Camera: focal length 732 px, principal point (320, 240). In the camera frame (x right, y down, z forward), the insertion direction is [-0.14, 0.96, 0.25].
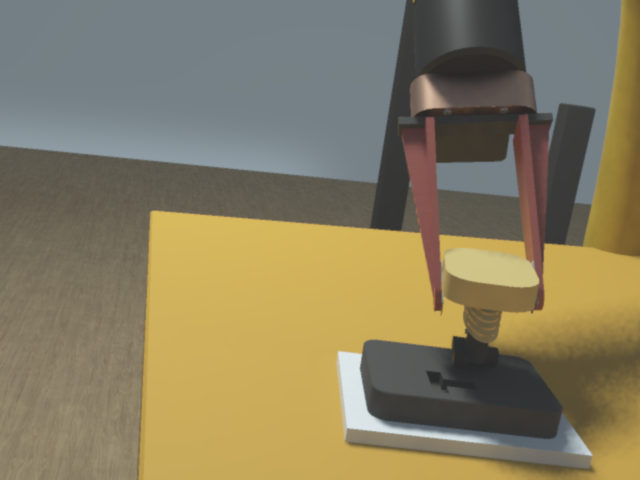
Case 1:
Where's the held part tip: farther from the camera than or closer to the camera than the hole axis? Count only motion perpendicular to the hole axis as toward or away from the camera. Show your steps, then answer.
Tip at (473, 362), hole at (452, 383)
Gap along the axis ≈ 2.3 mm
Pushed straight in, it lands at (472, 366)
Its miss has a component of 21.0 px farther from the camera
Scale that way ≈ 0.71 px/mm
Offset = 21.0 / 0.71 = 29.6 mm
Answer: farther
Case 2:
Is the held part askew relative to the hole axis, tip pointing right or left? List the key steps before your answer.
Tip at (473, 362)
50 mm back along its center line: (487, 280)
If it were straight, that would be at (490, 279)
The difference has a component of 3.0 px left
At about 1.88 px/mm, that's 3.0 / 1.88 = 1.6 mm
Its rear end leans asin(1.6 / 50) = 2° that way, so its tip points right
Answer: right
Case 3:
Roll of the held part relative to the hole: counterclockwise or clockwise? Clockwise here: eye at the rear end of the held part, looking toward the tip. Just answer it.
clockwise
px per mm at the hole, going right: 1.9
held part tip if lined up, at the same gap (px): (453, 379)
